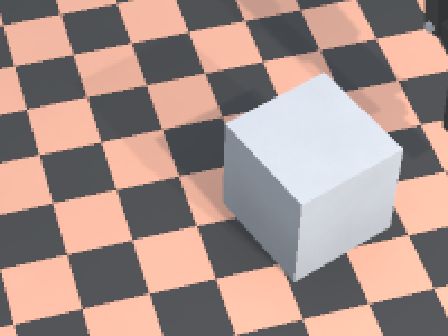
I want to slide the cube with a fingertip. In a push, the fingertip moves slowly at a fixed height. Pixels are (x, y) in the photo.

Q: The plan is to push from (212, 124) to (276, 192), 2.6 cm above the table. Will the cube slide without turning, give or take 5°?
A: No.
